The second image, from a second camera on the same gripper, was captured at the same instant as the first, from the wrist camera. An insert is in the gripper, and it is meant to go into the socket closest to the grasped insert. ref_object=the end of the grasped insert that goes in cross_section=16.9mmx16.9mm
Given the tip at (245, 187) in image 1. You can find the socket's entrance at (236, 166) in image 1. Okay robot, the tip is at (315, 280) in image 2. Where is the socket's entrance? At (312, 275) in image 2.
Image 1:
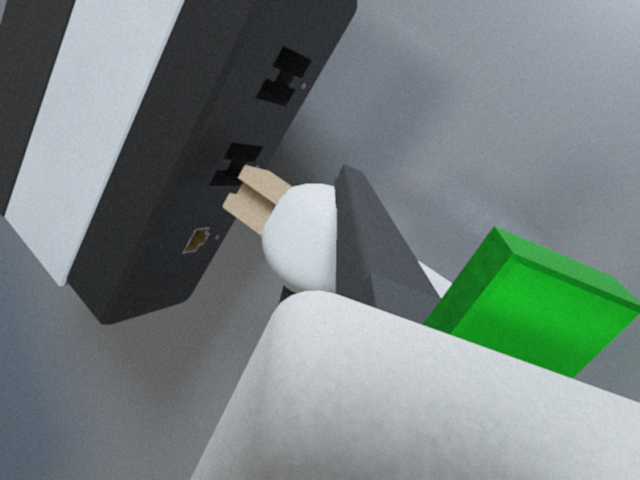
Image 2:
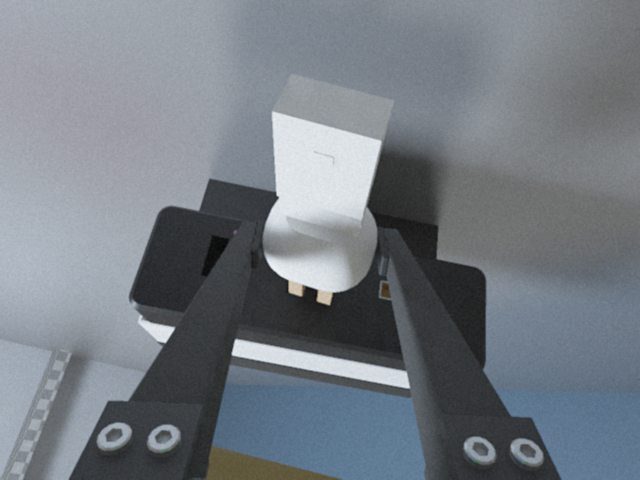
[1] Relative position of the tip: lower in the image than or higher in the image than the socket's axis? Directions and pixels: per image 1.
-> Lower
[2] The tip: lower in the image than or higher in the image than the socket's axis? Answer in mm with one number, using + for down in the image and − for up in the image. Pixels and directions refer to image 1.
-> 3.6
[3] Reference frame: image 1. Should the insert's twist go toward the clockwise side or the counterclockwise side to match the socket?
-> counterclockwise
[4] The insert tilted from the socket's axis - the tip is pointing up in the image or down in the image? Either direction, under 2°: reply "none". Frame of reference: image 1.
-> Down
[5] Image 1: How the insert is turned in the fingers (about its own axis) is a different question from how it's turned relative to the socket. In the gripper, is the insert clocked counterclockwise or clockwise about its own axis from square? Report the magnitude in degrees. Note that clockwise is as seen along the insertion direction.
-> 15.5° clockwise
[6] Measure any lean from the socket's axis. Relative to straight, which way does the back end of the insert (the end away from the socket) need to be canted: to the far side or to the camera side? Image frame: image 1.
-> Camera side
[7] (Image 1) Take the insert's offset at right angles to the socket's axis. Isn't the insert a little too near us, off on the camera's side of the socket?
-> Yes
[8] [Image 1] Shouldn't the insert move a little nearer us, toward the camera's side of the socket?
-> No
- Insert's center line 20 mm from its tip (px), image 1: (287, 217)
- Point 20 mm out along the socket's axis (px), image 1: (272, 198)
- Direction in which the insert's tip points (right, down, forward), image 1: [-0.79, -0.56, 0.27]
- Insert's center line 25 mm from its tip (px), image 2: (318, 252)
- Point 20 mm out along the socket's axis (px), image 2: (317, 259)
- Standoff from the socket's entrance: 11.7 mm
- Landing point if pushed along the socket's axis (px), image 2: (312, 289)
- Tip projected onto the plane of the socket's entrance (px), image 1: (224, 168)
